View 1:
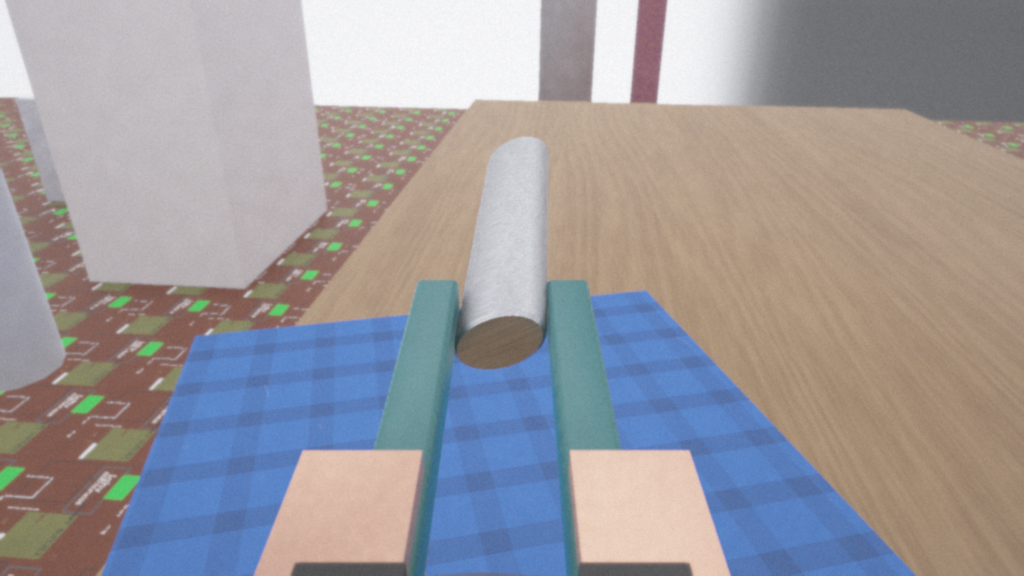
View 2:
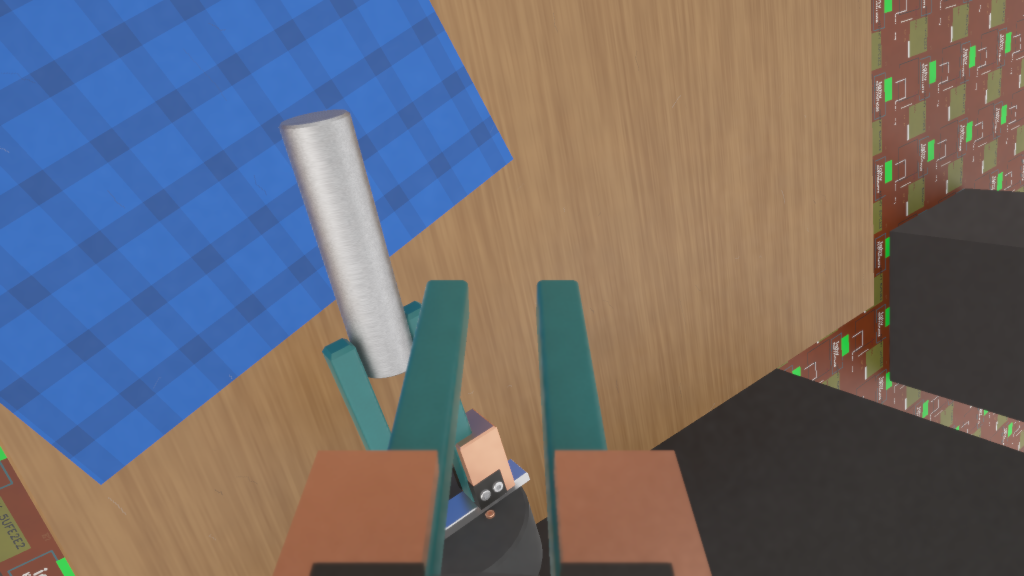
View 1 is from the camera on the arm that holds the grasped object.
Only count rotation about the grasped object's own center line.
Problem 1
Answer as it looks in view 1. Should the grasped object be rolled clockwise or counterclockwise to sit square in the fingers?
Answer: Clockwise
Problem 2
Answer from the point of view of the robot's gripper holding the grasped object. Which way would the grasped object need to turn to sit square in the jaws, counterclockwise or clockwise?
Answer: Clockwise
